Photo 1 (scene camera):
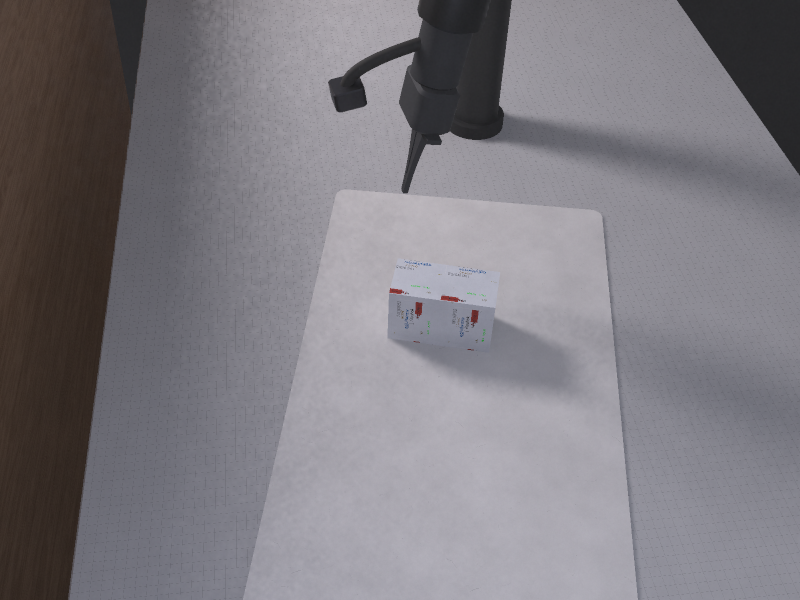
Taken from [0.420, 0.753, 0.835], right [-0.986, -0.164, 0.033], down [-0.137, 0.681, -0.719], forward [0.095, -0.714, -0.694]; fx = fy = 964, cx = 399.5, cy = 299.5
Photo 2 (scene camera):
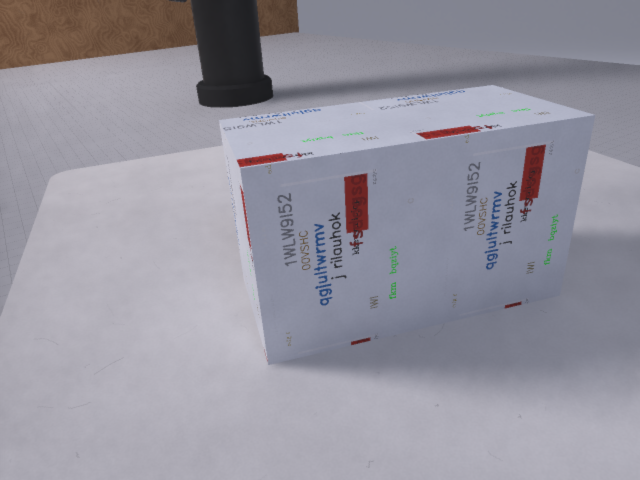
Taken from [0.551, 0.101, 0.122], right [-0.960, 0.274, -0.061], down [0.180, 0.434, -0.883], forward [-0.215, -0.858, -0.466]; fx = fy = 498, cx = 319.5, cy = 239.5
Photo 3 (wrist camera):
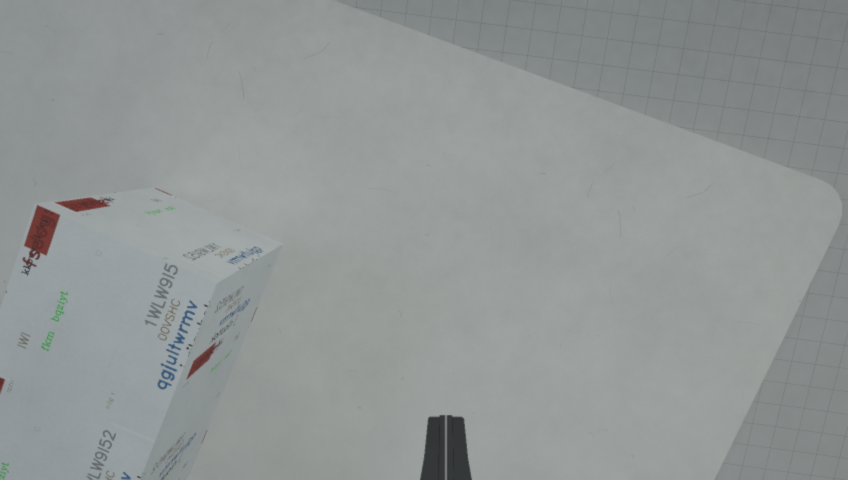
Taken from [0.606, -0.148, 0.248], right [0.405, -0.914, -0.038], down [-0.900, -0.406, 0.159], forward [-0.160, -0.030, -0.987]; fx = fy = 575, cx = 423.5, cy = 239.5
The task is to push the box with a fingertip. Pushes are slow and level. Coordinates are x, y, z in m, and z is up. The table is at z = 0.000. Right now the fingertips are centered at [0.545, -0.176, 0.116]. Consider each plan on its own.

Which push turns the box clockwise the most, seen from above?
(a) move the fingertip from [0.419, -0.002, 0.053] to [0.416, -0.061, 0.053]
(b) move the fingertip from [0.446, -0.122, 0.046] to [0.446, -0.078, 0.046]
(b)
